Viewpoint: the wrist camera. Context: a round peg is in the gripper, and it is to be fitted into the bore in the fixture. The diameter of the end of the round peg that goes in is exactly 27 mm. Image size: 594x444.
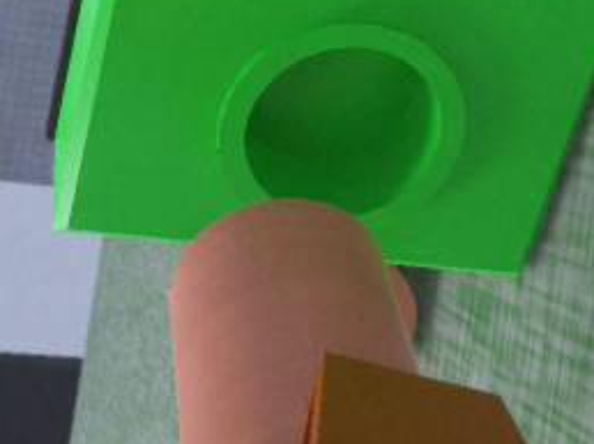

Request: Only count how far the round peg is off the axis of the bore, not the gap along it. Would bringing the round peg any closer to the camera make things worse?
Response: No
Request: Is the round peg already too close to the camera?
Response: No
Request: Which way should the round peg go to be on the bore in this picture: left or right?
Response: right
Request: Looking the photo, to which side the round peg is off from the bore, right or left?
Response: Left
